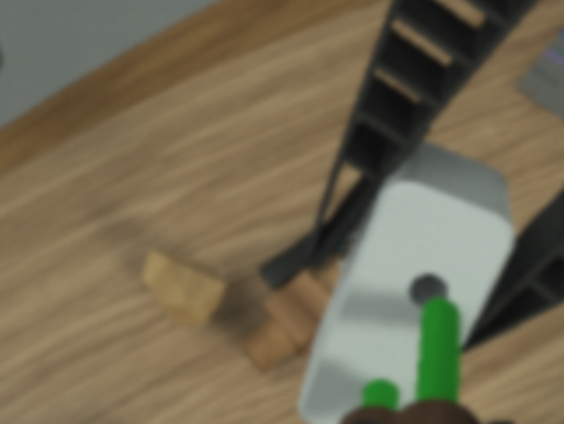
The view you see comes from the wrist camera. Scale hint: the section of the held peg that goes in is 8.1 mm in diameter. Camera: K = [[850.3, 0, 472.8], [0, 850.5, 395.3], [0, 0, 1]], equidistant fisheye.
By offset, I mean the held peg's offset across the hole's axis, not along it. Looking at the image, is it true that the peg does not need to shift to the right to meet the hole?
Yes
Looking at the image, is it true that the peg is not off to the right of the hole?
No
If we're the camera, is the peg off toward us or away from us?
away from us
